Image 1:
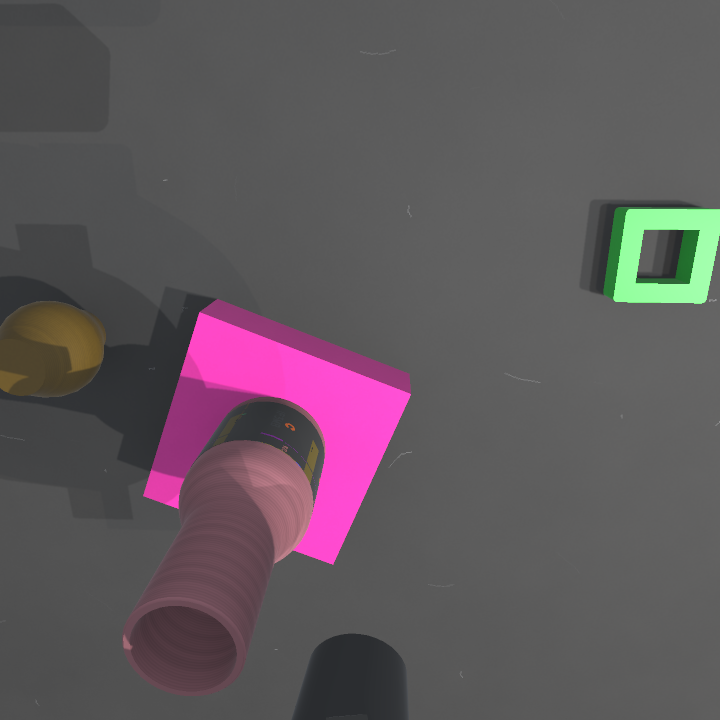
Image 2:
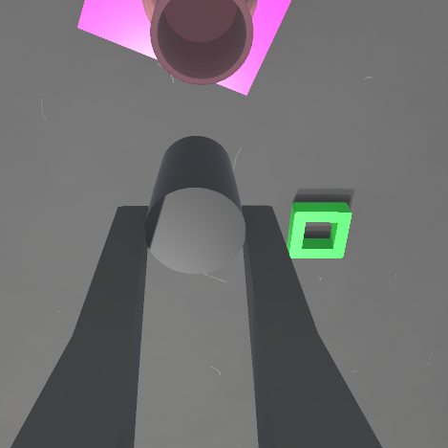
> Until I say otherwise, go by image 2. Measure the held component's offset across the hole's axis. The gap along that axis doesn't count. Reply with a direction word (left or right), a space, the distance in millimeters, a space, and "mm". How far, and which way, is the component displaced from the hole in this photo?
left 2.0 mm

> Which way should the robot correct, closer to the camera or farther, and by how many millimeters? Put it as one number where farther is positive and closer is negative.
-32.2 mm

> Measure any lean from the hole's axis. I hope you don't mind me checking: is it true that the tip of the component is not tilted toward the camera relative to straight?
Yes

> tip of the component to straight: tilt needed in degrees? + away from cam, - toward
-3°

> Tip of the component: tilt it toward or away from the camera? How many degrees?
Toward, 3°
